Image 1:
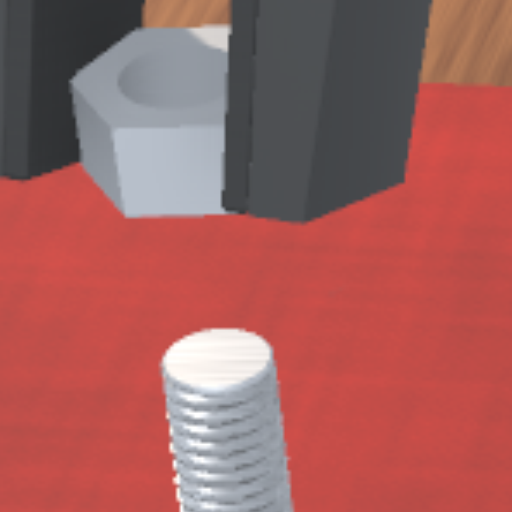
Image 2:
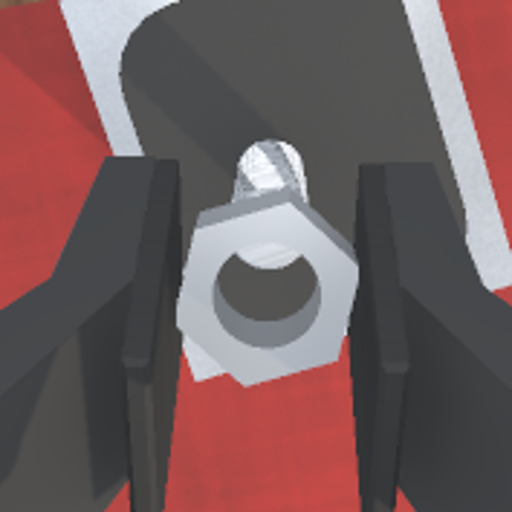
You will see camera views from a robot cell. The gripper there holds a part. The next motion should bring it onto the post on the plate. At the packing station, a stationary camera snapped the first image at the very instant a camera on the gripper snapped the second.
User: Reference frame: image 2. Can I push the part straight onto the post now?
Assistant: Yes. It's lined up and straight, so guide it straight on.
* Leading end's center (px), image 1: (193, 166)
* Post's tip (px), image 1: (217, 357)
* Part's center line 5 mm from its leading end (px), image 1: (185, 113)
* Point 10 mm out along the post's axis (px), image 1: (204, 257)
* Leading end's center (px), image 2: (267, 273)
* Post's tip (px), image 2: (268, 230)
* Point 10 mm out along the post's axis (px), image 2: (268, 251)
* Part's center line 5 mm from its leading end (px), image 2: (266, 286)
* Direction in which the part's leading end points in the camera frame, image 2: [0.01, -0.19, 0.98]
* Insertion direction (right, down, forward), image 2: [0.01, -0.21, 0.98]
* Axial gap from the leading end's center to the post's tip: 18.9 mm
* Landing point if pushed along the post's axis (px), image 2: (268, 230)
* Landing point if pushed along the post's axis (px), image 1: (217, 357)
